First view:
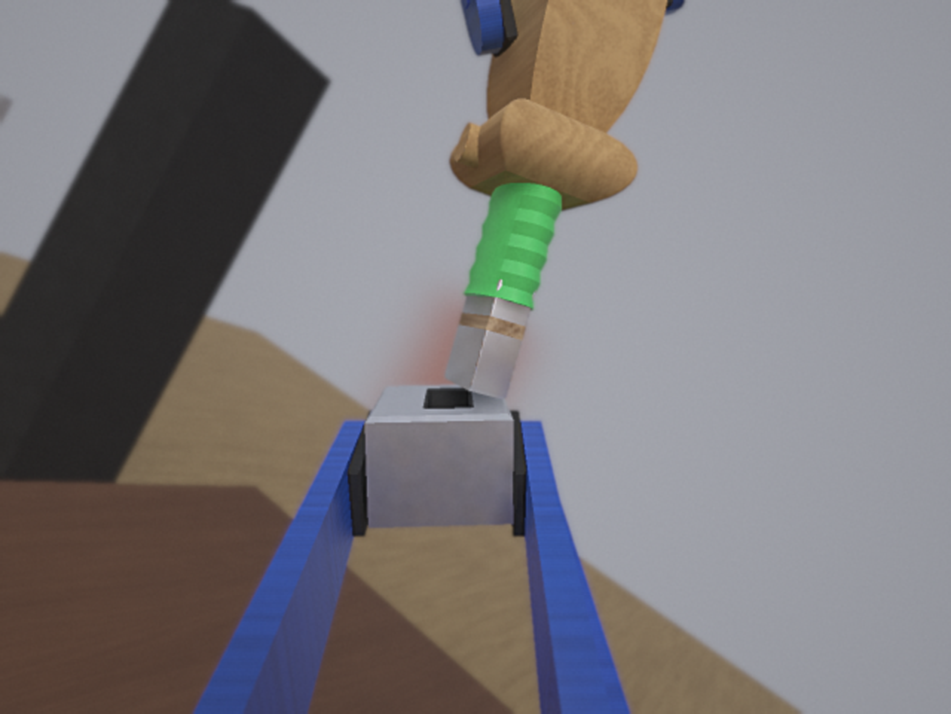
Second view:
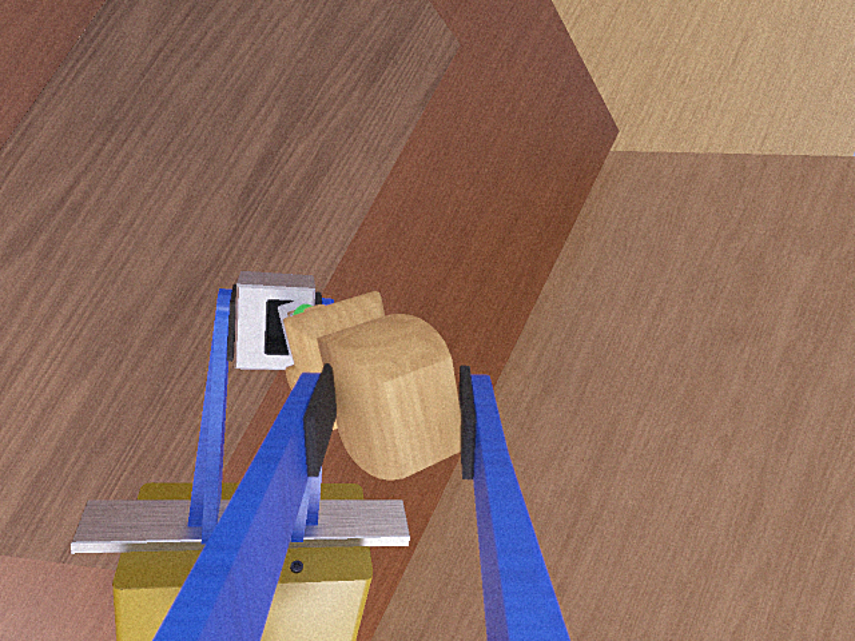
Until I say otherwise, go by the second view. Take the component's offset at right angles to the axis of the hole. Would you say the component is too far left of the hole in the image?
No
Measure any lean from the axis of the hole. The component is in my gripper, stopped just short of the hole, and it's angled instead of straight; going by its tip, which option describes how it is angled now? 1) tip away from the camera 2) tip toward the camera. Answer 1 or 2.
1
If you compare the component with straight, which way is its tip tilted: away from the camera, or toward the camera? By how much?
Away from the camera, 6 degrees
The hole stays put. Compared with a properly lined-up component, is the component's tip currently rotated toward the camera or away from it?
The tip is rotated 6° away from the camera.
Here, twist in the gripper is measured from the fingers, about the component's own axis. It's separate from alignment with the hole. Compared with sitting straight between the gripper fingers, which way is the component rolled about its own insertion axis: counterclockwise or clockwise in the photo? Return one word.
counterclockwise
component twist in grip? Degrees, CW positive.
-12°
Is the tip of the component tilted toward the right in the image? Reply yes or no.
no
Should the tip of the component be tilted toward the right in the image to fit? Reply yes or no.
yes
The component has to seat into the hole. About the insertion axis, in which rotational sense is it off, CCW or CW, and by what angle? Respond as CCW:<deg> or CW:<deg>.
CCW:16
